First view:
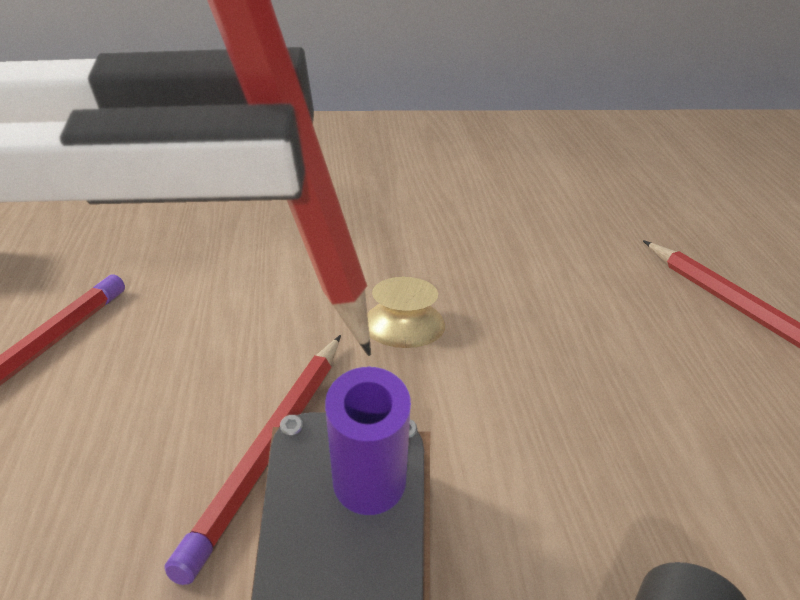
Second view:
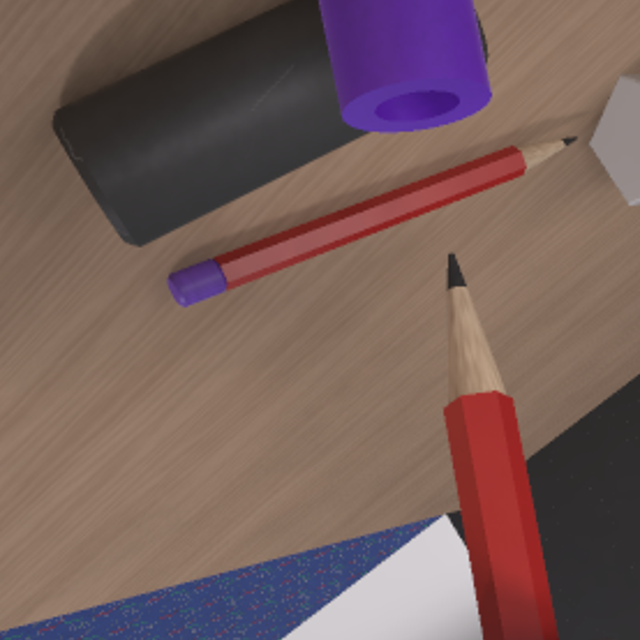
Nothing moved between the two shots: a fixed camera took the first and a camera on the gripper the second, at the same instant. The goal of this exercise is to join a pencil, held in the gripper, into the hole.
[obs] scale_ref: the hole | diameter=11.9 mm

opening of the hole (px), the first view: (368, 402)
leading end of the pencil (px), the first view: (369, 354)
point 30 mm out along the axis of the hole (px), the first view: (366, 332)
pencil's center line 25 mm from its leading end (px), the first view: (341, 278)
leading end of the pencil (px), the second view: (451, 254)
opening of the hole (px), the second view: (417, 106)
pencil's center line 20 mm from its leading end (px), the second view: (475, 389)
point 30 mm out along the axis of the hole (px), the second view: (459, 319)
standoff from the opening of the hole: 21 mm
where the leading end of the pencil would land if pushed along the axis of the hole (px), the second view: (421, 106)
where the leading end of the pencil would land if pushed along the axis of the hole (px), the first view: (369, 401)
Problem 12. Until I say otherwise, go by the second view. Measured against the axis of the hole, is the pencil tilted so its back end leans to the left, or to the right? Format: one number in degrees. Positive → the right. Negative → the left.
-1
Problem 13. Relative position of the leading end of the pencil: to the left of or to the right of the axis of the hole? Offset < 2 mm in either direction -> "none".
none
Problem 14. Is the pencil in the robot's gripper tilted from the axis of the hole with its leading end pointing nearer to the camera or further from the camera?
further
